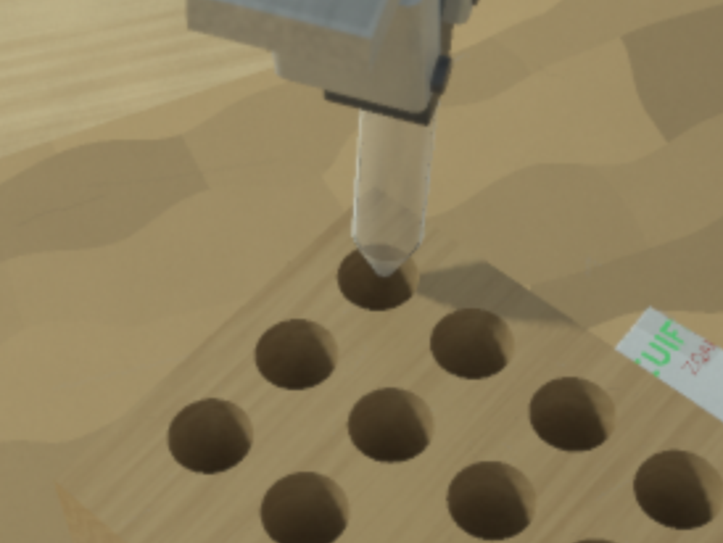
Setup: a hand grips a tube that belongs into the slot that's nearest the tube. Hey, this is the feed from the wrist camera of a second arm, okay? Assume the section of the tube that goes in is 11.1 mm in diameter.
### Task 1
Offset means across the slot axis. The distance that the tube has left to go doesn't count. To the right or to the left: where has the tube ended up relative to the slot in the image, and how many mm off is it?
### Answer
To the right, 1 mm
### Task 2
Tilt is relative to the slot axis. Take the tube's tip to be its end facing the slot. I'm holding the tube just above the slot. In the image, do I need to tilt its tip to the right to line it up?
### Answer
Yes
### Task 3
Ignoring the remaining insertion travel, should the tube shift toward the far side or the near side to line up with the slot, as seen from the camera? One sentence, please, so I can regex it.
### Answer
It should shift toward the far side.
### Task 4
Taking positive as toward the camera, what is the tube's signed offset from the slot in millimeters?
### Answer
+1 mm
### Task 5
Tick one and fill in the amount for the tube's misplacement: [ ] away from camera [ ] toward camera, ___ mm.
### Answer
Toward camera, 1 mm
